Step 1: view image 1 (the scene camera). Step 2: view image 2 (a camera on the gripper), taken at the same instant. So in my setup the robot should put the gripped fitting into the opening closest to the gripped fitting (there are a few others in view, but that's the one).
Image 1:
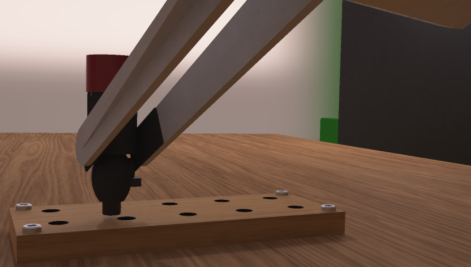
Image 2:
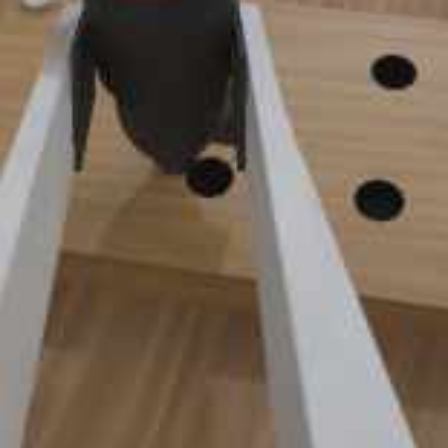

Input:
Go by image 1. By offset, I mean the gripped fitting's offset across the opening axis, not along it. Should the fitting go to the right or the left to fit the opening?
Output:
It should go to the right.
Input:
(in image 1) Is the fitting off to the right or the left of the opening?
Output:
It's off to the left.
